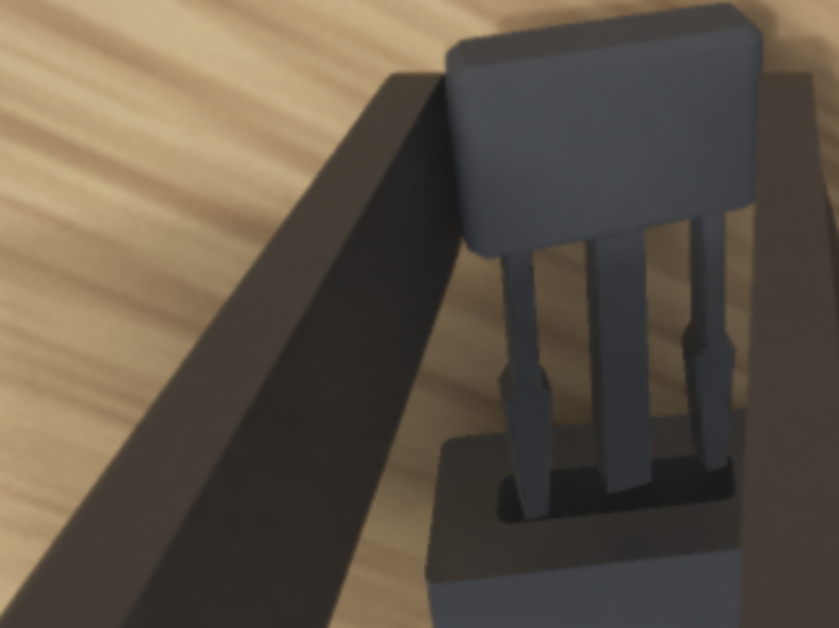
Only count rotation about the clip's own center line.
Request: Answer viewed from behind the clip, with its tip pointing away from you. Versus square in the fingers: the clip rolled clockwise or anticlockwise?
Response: anticlockwise

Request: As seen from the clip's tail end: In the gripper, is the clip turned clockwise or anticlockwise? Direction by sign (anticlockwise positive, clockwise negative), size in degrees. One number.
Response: 22
